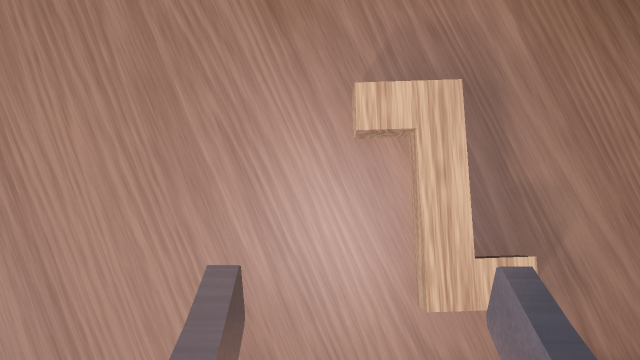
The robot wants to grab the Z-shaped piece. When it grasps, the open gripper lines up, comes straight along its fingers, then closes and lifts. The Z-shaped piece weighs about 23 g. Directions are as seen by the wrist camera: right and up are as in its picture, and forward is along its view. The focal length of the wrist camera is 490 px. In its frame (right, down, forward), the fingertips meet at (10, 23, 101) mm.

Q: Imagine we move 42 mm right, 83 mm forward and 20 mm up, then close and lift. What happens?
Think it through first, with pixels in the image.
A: Open fingertips: (390, 188) and (526, 188)
Their height above the table: 11 mm
Way in: clear.
The fingers overlap it by 12 mm from their tips.
Width at the pads: 17 mm
Once gripped, the pads press on it head-on.
Weight: about 23 g
Center of mass: (439, 194)
The pads can hold that.
Answer: It's held firmly, and lifts cleanly.

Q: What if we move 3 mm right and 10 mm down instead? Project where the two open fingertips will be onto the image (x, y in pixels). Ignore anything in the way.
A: (255, 341) and (503, 342)

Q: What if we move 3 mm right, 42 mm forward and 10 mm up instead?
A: (277, 224) and (451, 225)

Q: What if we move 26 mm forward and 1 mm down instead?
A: (258, 271) and (455, 272)
